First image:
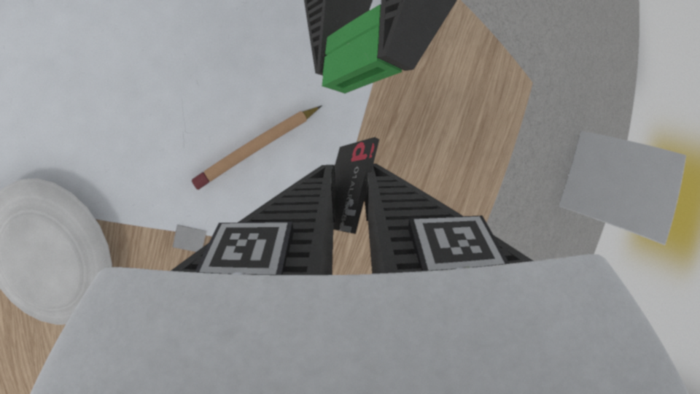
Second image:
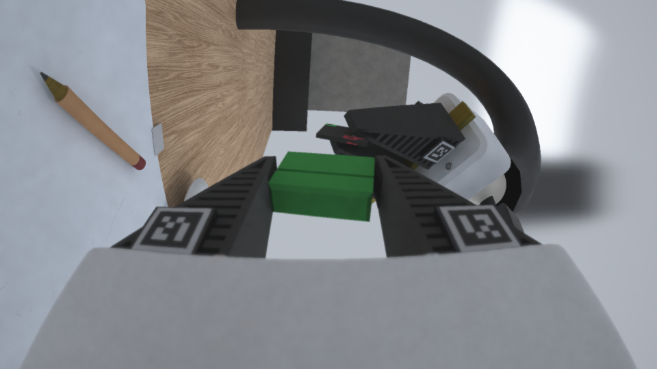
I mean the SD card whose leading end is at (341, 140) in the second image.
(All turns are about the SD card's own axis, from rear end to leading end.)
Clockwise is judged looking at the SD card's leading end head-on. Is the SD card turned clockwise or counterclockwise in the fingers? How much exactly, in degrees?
counterclockwise, 31°
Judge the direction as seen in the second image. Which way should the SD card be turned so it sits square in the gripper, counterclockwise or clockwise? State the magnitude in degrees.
clockwise, 31°
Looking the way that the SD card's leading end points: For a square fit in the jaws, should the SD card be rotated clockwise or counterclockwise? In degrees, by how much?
counterclockwise, 31°
